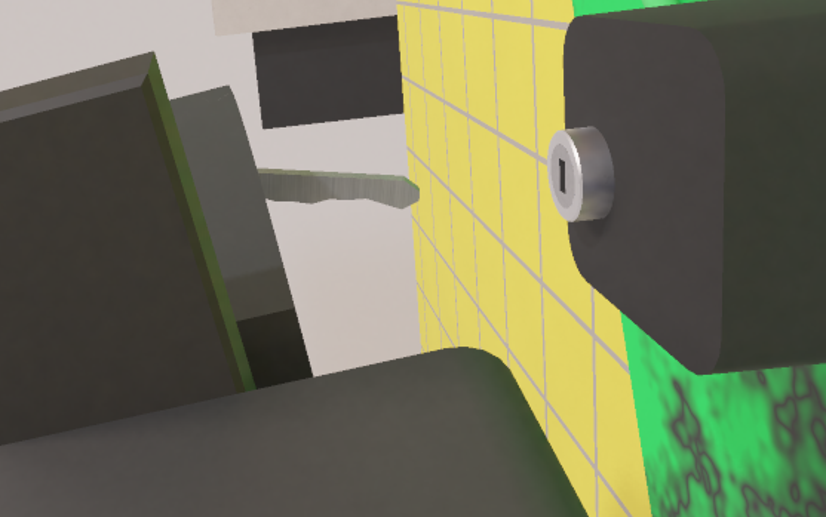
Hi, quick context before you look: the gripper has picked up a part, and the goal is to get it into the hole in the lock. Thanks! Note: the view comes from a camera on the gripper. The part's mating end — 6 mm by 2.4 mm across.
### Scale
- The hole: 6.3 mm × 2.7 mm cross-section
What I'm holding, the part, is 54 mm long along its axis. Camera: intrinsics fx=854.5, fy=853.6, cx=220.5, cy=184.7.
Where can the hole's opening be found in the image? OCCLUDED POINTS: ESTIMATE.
(562,176)

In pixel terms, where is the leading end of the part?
(419,193)

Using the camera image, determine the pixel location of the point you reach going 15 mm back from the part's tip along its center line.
(338,189)

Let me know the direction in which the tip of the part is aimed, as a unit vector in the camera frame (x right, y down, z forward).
[0.99, 0.06, -0.13]

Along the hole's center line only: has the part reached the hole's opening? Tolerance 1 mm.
No

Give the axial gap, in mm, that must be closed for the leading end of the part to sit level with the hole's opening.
26 mm

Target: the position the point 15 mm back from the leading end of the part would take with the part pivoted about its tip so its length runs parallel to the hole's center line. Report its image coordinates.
(338,202)

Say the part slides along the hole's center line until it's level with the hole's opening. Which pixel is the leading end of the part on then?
(561,178)

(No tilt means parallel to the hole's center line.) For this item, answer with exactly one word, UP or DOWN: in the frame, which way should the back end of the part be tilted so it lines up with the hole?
DOWN

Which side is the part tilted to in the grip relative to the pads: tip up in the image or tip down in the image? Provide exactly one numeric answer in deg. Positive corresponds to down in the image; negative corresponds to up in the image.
15

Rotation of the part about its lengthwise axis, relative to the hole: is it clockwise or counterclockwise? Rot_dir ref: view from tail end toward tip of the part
Clockwise

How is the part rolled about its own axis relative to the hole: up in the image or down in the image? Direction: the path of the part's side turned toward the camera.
Down

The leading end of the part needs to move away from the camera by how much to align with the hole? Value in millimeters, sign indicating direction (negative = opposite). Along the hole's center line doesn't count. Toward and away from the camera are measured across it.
-1
